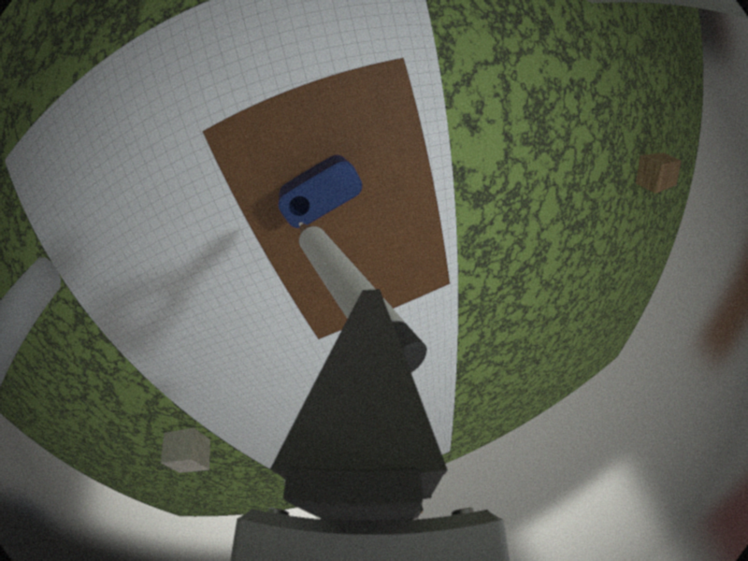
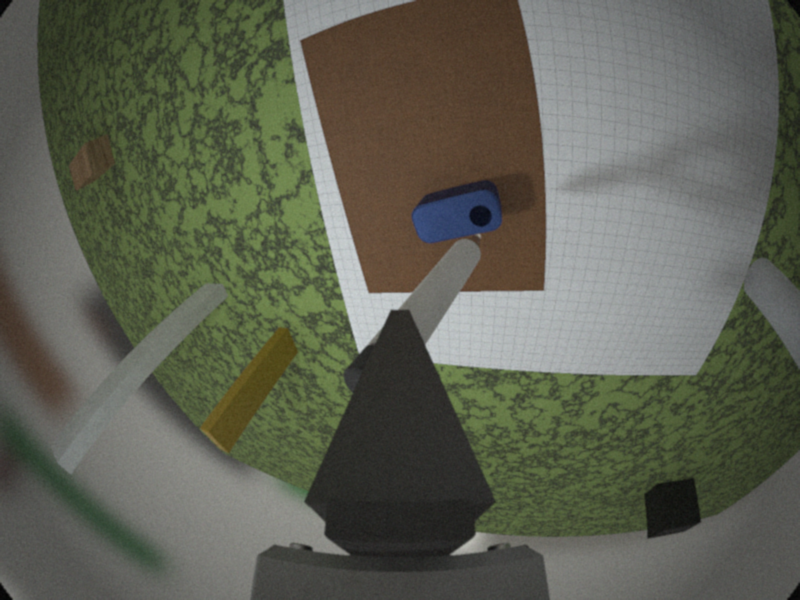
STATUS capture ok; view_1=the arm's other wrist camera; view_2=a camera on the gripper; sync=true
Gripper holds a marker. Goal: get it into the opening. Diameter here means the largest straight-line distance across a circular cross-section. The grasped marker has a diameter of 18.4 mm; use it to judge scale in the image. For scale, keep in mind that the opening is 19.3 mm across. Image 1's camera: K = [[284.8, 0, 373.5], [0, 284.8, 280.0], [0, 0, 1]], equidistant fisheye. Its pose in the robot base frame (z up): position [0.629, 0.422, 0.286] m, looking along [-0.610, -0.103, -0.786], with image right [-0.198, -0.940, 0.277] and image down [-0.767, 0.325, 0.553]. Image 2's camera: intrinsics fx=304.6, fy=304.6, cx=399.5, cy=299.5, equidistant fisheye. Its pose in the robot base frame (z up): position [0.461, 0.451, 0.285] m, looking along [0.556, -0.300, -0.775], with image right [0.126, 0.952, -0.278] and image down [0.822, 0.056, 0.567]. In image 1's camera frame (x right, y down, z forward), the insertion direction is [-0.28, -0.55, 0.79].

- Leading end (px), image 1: [300, 223]
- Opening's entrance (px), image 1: [299, 206]
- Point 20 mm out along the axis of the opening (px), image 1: [300, 213]
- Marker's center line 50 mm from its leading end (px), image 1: [320, 250]
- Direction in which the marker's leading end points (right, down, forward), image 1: [-0.47, -0.50, 0.73]
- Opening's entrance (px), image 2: [480, 216]
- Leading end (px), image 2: [479, 234]
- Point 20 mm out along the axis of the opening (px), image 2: [479, 224]
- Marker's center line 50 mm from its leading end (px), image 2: [457, 265]
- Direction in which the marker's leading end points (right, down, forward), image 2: [0.47, -0.52, 0.72]
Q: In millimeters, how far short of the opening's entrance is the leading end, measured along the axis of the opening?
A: Hard to tell from this far: about 33 to 60 mm. A closer look would help.
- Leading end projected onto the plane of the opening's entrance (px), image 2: [481, 216]
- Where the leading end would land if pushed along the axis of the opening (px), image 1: [298, 206]
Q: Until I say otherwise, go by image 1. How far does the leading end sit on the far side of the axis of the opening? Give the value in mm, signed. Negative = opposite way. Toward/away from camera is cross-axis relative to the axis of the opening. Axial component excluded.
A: 0
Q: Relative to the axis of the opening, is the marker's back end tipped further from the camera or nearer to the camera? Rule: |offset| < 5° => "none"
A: none
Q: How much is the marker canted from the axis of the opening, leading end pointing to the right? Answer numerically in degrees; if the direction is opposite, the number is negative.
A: -12
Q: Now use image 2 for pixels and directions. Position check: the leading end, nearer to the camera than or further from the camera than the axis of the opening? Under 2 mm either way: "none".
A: none
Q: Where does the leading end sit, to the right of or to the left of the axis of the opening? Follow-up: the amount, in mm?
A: Right, 1 mm
